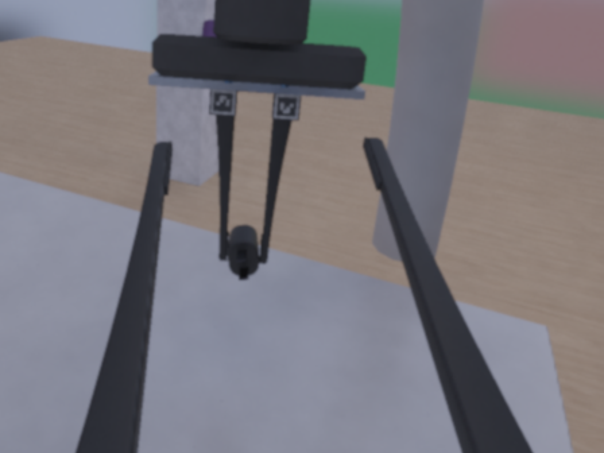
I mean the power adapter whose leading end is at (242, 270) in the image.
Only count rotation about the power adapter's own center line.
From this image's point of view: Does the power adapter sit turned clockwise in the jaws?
No
